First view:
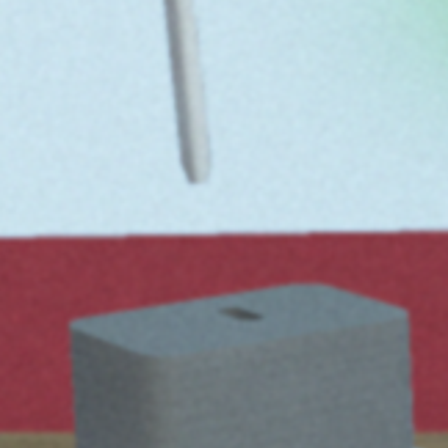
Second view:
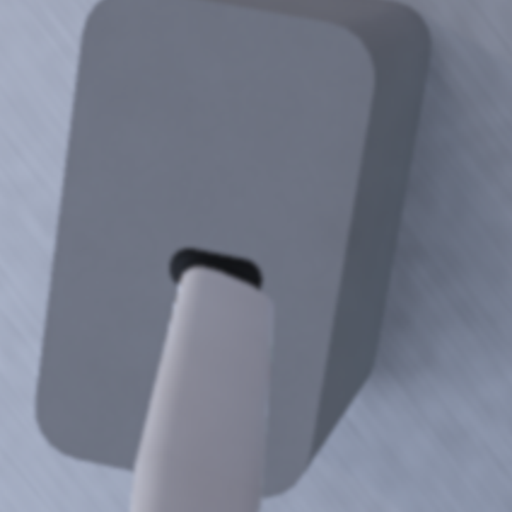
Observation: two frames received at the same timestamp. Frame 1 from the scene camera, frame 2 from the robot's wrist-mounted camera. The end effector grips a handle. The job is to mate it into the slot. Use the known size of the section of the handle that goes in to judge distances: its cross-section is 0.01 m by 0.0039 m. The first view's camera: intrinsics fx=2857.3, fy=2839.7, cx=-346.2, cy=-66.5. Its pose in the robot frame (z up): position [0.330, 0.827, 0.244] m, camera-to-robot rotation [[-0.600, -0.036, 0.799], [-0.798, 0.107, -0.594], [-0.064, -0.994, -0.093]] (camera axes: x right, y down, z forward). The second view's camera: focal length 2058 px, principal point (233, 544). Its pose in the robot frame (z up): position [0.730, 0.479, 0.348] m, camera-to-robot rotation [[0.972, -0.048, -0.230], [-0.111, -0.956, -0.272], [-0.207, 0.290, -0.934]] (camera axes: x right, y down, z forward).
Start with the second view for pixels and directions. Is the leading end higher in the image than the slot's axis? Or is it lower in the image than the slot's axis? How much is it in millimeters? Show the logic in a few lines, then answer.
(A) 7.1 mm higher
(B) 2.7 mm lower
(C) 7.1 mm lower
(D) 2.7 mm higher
Leading end at (228, 288), slot at (215, 274)
Gap along the axis ≈ 23.5 mm
Pushed straight in, it lands at (272, 252)
Its miss has a component of 23.7 px toward the top of the picture
Scale that way ≈ 8.8 px/mm
Offset = 23.7 / 8.8 = 2.7 mm
Answer: D
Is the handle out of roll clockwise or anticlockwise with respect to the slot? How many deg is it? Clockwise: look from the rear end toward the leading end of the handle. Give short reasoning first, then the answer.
Across its leading end, its midline runs from (202, 277) to (255, 299)
Matched to the slot, that would run from (200, 284) to (257, 293)
So it's rolled about 14° clockwise
Answer: 14 deg clockwise
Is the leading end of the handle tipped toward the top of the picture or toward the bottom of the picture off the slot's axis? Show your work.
Leading end at (228, 288)
50 mm back along its center line: (204, 444)
If it were straight, that would be at (97, 398)
The difference has a component of 43.7 px toward the bottom of the picture
At about 12.25 px/mm, that's 43.7 / 12.25 = 3.6 mm
Its rear end leans asin(3.6 / 50) = 4° that way, so its leading end points toward the top of the picture
Answer: Up
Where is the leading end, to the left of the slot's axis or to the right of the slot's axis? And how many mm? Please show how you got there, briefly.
Leading end at (228, 288), slot at (215, 274)
Gap along the axis ≈ 23.5 mm
Pushed straight in, it lands at (272, 252)
Its miss has a component of 56.6 px to the right
Scale that way ≈ 8.63 px/mm
Offset = 56.6 / 8.63 = 6.6 mm
Answer: 6.6 mm right
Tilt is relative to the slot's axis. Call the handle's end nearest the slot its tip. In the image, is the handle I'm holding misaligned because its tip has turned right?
No
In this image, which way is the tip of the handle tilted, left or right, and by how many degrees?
Left, 10 degrees
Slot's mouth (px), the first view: (240, 314)
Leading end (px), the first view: (198, 183)
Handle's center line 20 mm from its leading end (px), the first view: (186, 74)
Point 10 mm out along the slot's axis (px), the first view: (237, 259)
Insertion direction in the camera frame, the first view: [0.06, 0.99, 0.09]
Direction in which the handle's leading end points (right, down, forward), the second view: [0.04, -0.36, 0.93]
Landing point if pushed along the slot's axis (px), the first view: (204, 310)
